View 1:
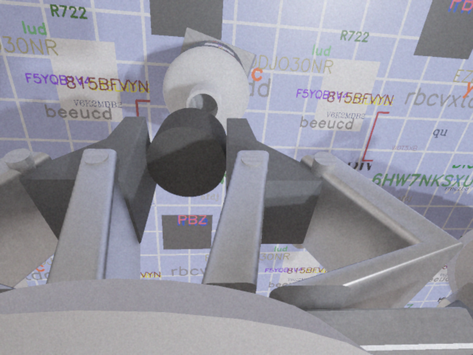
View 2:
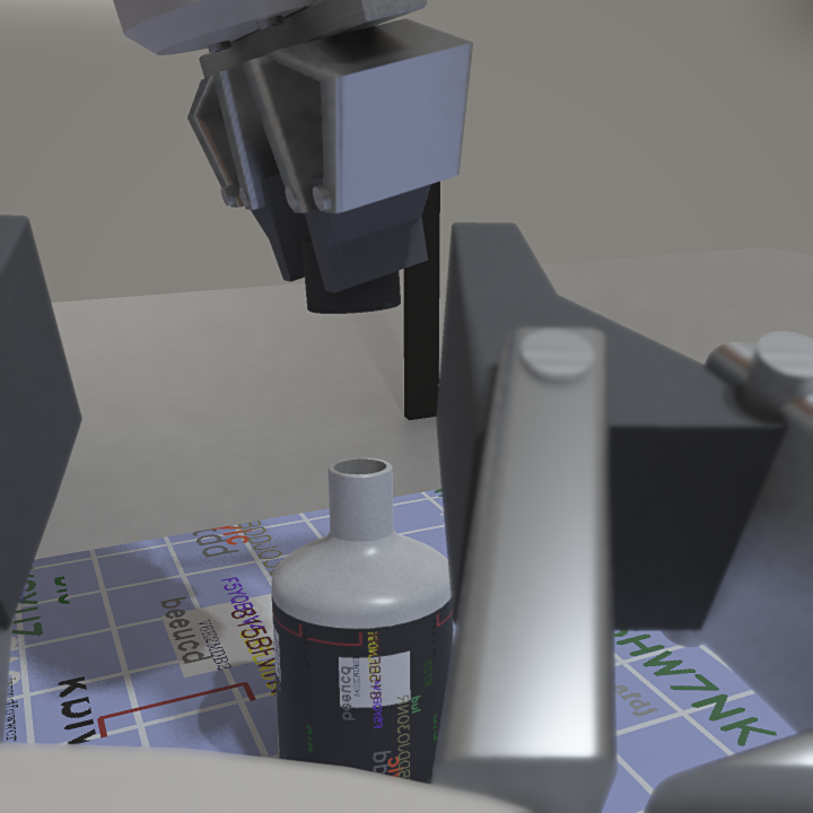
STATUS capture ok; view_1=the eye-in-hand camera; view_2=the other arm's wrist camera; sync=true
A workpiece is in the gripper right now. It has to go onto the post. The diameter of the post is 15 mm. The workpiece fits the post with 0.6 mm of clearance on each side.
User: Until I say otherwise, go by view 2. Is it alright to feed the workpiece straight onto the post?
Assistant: Not yet. Swing the workpiece's tail end 3° to the right, pivoting on its leading end. Shift the workpiece 1 mm toward the viewer. Then push it straight on.
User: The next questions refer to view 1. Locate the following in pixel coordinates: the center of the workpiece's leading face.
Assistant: (193, 140)
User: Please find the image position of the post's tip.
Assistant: (203, 108)
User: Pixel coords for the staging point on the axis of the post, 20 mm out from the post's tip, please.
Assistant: (199, 123)
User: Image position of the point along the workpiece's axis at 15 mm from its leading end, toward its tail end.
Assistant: (186, 163)
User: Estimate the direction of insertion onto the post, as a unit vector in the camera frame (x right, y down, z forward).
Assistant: [-0.04, -0.47, 0.88]
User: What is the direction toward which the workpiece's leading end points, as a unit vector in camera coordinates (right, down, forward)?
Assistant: [-0.02, -0.51, 0.86]
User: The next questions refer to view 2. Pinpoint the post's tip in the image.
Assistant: (360, 466)
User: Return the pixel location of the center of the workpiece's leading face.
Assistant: (354, 307)
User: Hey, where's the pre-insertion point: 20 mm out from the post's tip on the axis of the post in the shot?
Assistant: (358, 382)
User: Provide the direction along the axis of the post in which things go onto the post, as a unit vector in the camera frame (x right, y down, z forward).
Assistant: [0.01, 0.97, 0.23]
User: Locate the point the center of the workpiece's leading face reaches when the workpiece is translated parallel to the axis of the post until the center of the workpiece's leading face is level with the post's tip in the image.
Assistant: (358, 465)
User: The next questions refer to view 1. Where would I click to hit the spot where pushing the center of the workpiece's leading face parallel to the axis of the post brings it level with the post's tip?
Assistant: (201, 108)
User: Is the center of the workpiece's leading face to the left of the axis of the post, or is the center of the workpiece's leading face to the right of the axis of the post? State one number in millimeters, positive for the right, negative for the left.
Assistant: -1
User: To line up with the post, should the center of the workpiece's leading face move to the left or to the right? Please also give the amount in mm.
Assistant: right, 1 mm
